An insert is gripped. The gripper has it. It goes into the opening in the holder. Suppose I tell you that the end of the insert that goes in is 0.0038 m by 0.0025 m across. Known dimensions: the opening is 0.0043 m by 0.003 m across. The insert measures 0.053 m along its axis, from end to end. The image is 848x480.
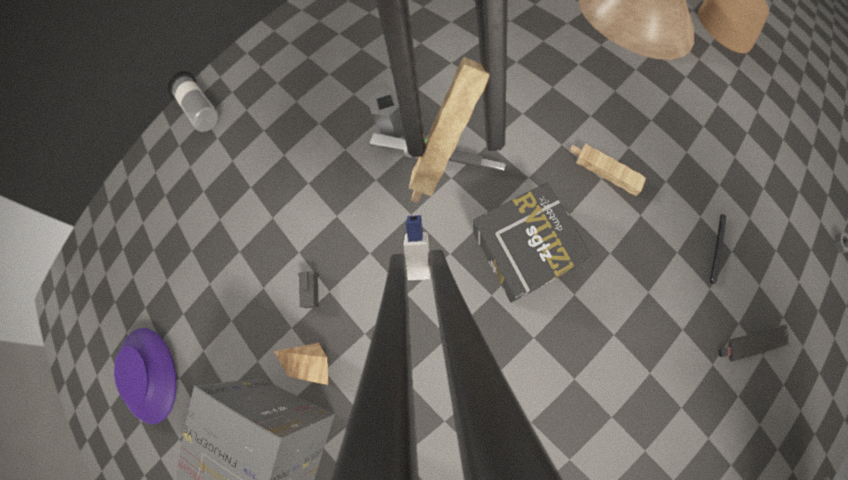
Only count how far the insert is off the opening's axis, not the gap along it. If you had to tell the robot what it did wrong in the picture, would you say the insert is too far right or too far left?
I'd say it's too far right.
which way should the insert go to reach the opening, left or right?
left
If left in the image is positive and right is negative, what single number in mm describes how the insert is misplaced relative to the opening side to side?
-1 mm
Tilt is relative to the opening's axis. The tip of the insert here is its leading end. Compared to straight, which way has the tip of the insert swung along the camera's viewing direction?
Away from the camera
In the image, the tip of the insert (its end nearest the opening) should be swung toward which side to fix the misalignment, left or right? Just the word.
right
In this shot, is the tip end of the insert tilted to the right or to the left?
It's tilted to the left.
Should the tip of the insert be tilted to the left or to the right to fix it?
The tip should be tilted to the right.
